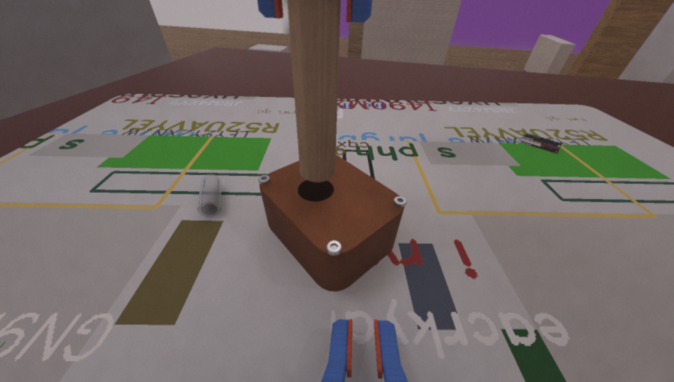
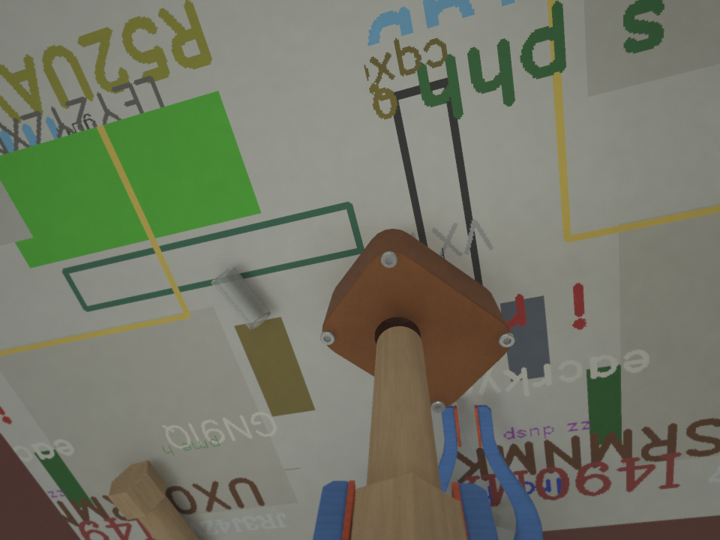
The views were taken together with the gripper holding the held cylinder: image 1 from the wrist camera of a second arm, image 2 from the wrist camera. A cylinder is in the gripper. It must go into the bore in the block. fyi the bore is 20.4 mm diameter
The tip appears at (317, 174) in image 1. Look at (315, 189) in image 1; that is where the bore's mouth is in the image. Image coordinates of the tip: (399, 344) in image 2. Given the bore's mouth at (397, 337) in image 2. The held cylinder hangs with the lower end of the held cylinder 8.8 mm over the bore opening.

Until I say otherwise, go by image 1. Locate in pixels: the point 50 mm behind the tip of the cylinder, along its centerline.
(315, 75)
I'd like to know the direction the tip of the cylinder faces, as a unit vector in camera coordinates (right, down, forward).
[-0.03, 0.78, 0.62]
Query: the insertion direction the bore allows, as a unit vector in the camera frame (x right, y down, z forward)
[-0.02, 0.76, 0.65]
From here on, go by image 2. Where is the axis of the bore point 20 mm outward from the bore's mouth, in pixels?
(398, 364)
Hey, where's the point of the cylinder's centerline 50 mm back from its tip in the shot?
(401, 430)
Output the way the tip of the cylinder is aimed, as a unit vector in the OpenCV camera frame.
[0.08, -0.35, 0.93]
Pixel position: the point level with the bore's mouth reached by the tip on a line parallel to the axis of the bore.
(399, 332)
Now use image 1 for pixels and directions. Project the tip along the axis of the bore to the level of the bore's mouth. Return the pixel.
(318, 186)
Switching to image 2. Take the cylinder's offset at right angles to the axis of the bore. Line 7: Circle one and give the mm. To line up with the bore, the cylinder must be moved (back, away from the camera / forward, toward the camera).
Back, away from the camera, 2.2 mm
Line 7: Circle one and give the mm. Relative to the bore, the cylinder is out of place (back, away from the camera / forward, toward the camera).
Forward, toward the camera, 2.2 mm
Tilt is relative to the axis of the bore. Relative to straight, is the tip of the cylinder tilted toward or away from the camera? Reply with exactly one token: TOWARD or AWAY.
AWAY
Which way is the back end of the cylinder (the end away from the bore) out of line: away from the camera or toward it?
Toward it
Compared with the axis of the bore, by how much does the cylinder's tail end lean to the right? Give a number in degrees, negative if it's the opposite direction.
0.0
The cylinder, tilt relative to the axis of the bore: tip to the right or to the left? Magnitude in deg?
0.0°
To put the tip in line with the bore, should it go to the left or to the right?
Left
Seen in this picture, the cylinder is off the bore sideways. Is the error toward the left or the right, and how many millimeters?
Toward the right, 0.7 mm
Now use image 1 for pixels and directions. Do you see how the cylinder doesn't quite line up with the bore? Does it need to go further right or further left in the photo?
It needs to go further left.
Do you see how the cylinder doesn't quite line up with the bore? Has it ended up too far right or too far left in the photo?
It's ended up too far right.
